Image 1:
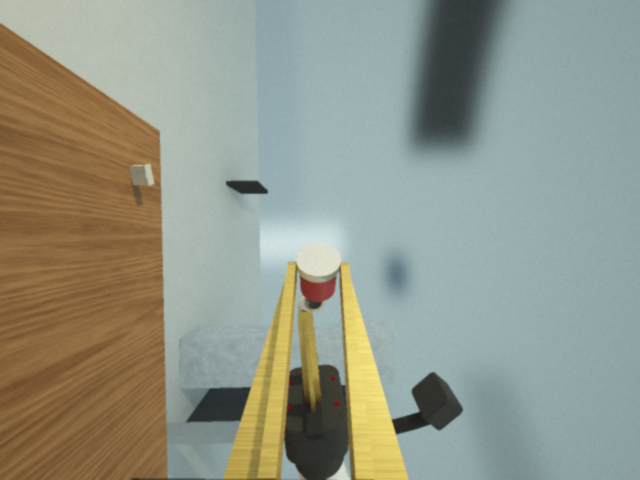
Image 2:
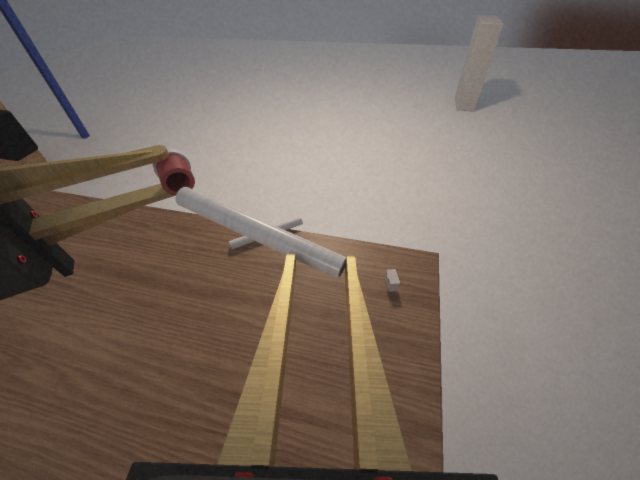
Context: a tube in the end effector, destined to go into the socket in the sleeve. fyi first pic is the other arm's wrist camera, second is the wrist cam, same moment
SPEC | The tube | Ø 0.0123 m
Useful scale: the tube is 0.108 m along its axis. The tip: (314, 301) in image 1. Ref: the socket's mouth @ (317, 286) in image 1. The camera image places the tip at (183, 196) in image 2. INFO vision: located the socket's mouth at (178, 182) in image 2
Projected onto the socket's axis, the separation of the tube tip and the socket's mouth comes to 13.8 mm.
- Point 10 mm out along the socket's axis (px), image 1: (317, 297)
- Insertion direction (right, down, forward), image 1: [0.02, -0.72, -0.70]
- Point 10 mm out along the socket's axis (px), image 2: (181, 190)
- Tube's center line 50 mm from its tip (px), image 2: (250, 226)
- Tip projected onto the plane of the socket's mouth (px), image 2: (179, 184)
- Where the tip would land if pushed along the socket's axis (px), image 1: (314, 287)

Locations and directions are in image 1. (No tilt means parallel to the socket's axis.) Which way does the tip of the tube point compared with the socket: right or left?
Right

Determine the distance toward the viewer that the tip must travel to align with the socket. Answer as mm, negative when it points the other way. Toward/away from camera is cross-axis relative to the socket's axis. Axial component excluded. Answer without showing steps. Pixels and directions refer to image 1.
-0.3

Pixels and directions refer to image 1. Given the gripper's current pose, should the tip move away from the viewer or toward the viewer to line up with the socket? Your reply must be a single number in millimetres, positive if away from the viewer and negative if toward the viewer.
0.3

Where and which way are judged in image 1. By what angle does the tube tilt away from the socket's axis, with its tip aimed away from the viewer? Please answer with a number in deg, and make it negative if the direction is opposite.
-33

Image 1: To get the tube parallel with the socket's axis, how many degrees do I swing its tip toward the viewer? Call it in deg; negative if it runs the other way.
-33

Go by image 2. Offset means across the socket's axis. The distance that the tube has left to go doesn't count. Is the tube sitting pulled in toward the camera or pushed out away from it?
Pushed out away from the camera, 1.9 mm.

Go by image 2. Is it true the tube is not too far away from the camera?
No
